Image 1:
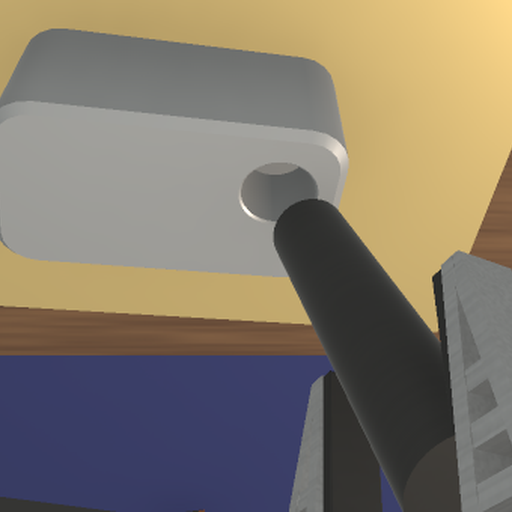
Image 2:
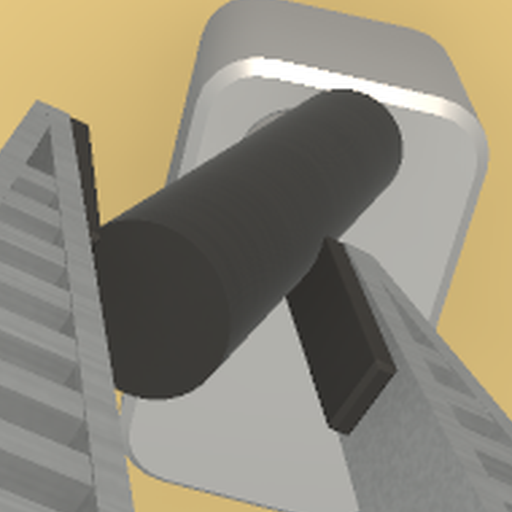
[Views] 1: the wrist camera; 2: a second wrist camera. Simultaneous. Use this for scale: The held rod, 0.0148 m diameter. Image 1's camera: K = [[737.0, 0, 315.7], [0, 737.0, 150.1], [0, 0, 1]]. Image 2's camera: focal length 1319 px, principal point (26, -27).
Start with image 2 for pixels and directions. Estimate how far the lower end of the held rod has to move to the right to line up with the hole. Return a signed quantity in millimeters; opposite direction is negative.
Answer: -7
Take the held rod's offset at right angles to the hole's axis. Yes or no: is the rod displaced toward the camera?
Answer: Yes
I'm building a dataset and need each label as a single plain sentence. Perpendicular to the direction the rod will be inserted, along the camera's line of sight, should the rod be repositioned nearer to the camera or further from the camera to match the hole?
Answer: It should be repositioned further from the camera.
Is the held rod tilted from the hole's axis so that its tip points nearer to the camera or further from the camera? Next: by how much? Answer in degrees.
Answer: Further, 14°
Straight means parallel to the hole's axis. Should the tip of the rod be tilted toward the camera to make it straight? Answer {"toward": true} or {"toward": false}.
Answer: {"toward": true}
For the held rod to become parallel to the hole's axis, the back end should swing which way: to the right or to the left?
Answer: Right
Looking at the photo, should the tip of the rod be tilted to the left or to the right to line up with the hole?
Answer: To the left.
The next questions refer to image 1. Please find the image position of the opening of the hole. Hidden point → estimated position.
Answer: (278, 194)
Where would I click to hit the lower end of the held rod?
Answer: (309, 233)
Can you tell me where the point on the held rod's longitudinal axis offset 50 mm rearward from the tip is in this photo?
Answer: (397, 376)
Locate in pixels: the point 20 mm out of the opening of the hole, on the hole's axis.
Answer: (282, 264)
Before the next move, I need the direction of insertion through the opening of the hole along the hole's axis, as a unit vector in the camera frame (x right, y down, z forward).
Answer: [-0.08, -0.58, 0.81]
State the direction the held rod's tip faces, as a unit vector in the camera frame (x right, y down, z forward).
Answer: [-0.25, -0.28, 0.93]
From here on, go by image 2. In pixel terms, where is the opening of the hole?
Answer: (296, 163)
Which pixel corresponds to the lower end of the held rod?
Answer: (344, 145)
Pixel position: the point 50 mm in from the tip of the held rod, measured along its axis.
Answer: (224, 243)
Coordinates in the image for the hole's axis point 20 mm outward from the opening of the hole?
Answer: (303, 231)
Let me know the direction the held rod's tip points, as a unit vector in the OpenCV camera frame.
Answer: [0.44, -0.07, 0.89]
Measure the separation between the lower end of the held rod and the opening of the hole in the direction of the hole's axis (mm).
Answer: 6 mm
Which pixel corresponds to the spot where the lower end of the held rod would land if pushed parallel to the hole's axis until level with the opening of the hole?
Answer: (340, 127)
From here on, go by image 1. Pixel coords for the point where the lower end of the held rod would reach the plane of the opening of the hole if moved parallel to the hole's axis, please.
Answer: (307, 213)
